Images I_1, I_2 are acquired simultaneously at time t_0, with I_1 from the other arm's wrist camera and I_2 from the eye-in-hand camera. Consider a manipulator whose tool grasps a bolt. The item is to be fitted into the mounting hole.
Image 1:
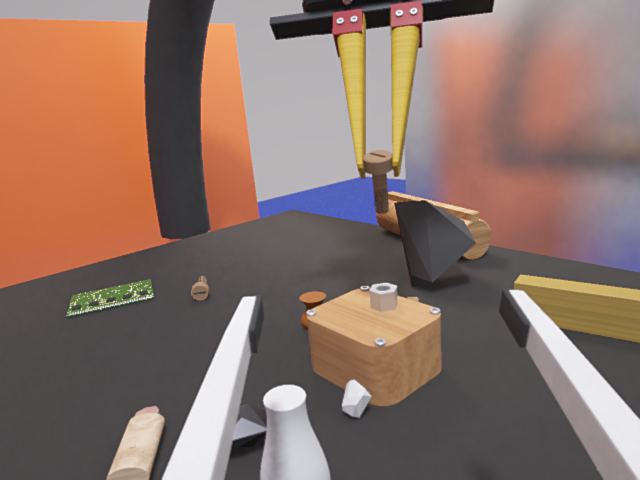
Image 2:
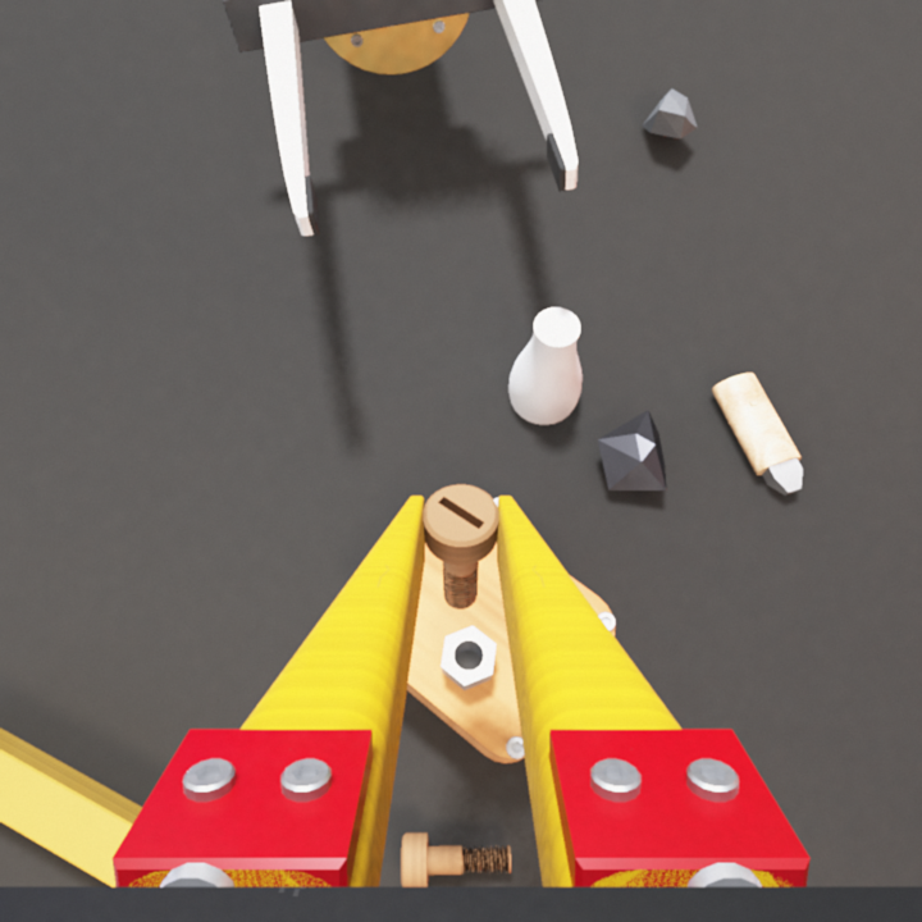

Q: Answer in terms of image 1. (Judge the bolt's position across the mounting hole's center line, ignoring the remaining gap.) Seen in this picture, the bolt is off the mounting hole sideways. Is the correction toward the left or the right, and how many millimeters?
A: Toward the left, 1.9 mm
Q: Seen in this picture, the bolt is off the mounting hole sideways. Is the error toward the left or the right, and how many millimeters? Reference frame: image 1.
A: Toward the right, 1.9 mm
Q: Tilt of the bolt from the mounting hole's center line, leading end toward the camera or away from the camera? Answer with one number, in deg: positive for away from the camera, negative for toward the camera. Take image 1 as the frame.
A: 16
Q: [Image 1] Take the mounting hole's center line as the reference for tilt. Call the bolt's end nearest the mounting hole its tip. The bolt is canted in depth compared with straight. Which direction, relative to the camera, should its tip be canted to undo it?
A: Toward the camera
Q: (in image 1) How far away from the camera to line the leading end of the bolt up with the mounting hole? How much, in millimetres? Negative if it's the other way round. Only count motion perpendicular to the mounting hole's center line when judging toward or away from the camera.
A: 5.9
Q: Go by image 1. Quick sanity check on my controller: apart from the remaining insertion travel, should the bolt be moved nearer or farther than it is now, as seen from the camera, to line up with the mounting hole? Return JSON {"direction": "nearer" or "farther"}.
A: {"direction": "farther"}
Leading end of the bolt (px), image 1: (382, 210)
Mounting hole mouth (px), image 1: (383, 288)
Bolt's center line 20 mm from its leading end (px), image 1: (379, 177)
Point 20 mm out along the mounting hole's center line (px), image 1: (381, 256)
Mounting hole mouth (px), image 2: (468, 655)
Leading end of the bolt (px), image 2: (460, 595)
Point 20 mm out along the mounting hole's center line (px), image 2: (469, 642)
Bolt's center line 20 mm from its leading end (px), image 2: (460, 547)
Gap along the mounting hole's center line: 48.4 mm
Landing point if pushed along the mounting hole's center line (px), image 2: (460, 635)
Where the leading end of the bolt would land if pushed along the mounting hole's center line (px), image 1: (386, 291)
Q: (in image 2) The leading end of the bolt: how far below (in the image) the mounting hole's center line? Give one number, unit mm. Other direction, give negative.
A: -5.7
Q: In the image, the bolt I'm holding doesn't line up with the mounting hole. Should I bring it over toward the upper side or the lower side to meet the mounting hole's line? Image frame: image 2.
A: lower
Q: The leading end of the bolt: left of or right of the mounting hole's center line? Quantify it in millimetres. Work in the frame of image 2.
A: 2.4 mm left
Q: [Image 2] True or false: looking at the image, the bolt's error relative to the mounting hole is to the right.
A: False
